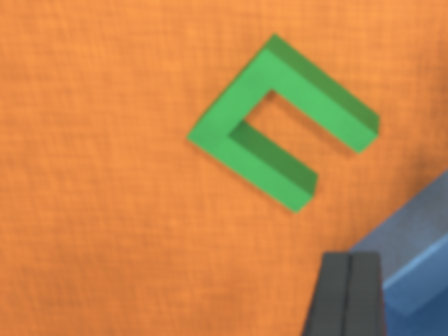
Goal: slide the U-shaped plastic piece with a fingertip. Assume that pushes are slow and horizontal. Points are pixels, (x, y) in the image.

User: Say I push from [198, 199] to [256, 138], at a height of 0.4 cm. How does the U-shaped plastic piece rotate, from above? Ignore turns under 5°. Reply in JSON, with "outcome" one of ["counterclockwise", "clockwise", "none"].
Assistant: {"outcome": "none"}
